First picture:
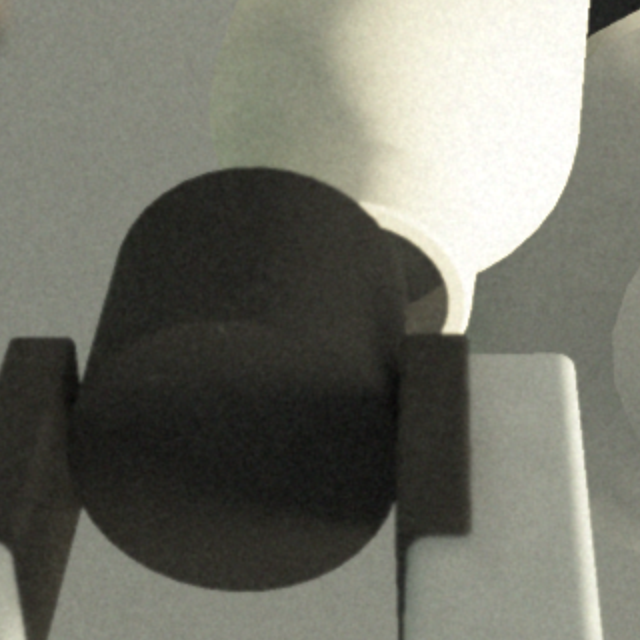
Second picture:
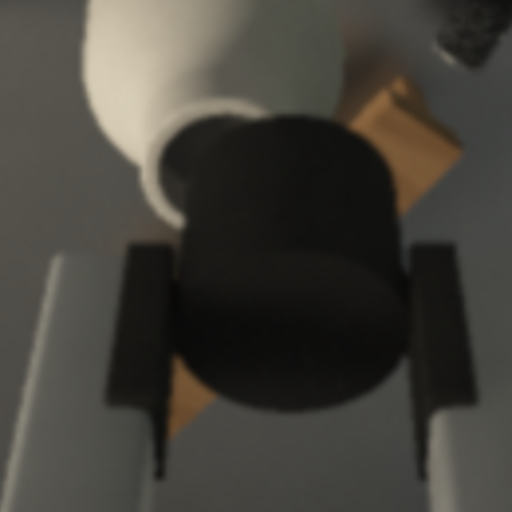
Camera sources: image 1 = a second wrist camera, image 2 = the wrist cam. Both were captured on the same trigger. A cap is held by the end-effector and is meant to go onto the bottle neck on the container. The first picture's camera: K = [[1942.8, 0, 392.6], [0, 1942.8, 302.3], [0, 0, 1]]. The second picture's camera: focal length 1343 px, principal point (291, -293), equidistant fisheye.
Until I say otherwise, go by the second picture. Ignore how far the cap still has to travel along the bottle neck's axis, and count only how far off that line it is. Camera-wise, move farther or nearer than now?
Nearer
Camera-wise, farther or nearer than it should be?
Farther
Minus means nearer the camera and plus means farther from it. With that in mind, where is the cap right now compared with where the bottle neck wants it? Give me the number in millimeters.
+3.1 mm
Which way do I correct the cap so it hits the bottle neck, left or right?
left
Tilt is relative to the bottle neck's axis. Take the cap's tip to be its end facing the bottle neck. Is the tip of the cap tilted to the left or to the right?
The tip is tilted to the right.
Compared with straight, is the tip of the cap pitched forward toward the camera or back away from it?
The tip is pitched forward toward the camera.
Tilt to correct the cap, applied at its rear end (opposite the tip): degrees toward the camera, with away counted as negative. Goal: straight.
6°
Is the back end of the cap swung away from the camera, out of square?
Yes
